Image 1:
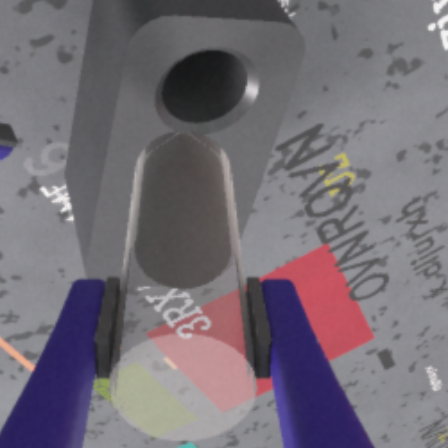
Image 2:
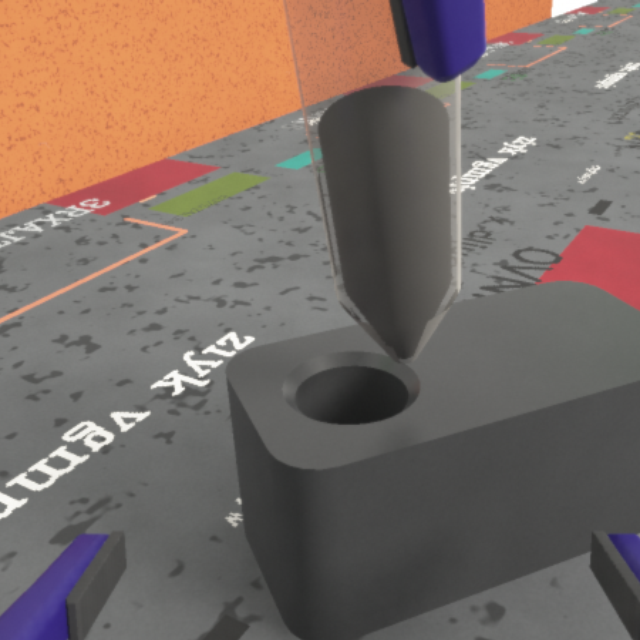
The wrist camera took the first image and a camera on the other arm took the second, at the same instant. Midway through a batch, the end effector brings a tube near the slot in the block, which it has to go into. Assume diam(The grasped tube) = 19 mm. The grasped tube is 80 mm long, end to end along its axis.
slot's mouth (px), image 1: x=207, y=92
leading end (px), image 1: x=183, y=140
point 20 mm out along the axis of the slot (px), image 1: x=234, y=149
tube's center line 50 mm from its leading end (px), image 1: x=183, y=266
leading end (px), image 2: x=404, y=352
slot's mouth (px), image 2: x=351, y=385
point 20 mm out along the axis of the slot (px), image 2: x=348, y=280
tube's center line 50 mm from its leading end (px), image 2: x=379, y=84
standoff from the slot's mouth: 8 mm
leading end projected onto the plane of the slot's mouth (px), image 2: x=404, y=393
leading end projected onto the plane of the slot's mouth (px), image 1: x=174, y=117
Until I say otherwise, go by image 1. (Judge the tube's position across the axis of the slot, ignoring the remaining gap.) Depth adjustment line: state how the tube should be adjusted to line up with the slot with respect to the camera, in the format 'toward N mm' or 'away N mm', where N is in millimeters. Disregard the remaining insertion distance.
toward 3 mm
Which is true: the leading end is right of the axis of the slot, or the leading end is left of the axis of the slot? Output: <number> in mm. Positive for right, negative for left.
-9
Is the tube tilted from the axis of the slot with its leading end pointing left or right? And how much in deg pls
right, 8°
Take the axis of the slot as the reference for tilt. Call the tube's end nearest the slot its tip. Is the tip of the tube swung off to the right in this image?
Yes.
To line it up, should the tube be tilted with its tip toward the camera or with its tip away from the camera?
Tilt it 20° with its tip toward the camera.
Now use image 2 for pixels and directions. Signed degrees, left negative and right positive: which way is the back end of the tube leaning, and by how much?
-5°
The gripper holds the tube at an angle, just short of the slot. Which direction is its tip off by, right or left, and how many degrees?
Right, 5 degrees
